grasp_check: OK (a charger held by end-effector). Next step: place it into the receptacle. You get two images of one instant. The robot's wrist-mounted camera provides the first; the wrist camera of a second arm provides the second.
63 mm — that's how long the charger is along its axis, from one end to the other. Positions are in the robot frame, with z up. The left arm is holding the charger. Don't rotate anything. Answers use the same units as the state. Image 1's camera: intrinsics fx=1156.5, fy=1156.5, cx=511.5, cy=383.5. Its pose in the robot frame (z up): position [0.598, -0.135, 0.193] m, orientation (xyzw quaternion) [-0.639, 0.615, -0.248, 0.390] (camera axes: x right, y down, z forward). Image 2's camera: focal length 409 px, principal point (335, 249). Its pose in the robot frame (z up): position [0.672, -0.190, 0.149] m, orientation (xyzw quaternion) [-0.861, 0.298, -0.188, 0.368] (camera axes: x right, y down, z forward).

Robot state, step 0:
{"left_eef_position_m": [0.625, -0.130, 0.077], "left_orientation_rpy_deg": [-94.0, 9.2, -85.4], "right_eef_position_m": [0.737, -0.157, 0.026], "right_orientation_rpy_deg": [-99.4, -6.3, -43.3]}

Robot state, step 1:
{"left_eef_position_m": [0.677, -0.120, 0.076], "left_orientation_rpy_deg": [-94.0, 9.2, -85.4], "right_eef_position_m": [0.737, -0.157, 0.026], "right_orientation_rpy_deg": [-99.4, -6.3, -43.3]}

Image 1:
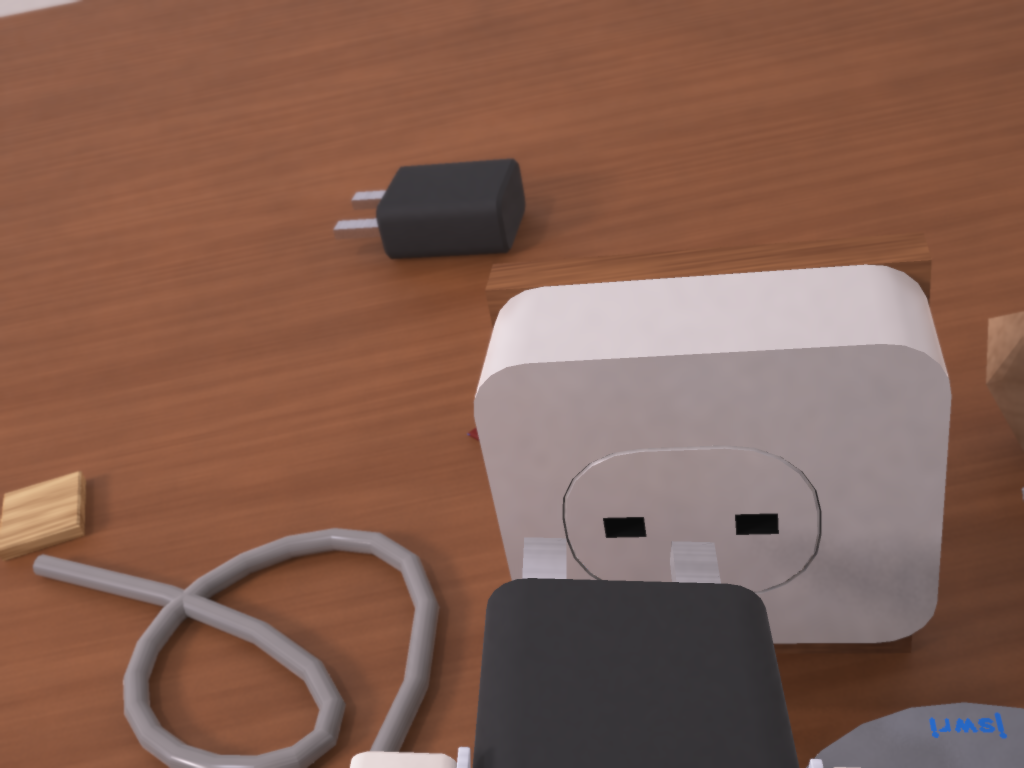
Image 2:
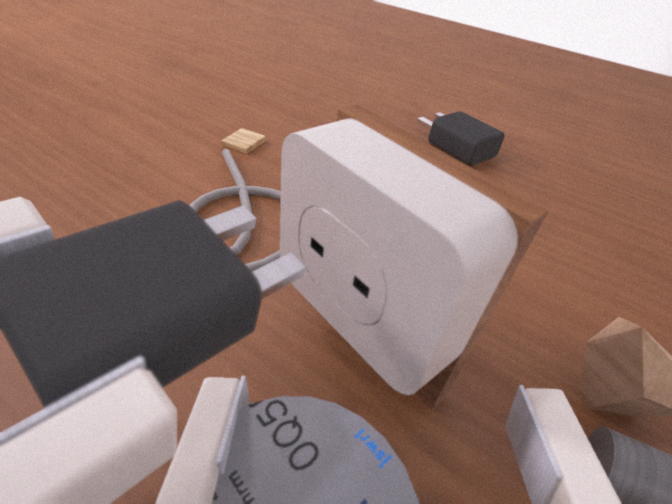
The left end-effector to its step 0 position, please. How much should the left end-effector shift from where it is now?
[-0.052, -0.010, 0.001]
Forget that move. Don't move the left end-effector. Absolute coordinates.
[0.677, -0.120, 0.076]
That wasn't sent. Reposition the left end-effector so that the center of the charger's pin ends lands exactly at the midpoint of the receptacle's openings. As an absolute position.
[0.695, -0.130, 0.063]
